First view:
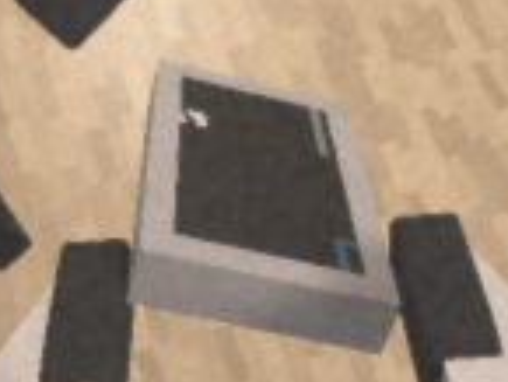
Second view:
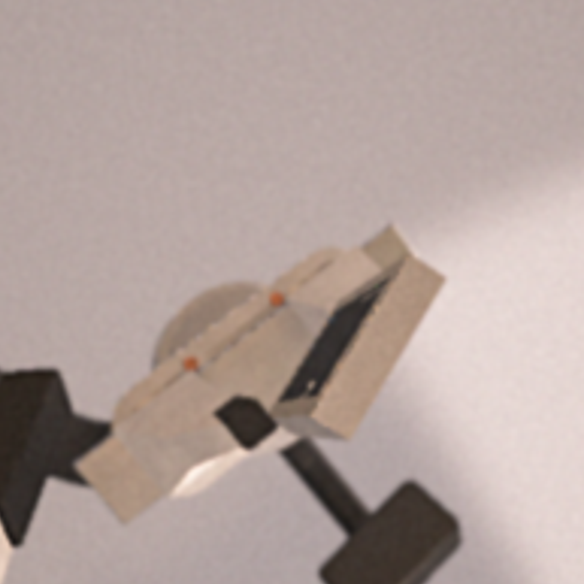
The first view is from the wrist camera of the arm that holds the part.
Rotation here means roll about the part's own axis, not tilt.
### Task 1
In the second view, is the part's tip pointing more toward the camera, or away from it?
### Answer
Toward
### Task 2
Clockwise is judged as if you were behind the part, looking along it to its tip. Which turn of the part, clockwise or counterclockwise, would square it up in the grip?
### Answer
Counterclockwise
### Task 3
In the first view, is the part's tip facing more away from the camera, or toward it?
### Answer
Away
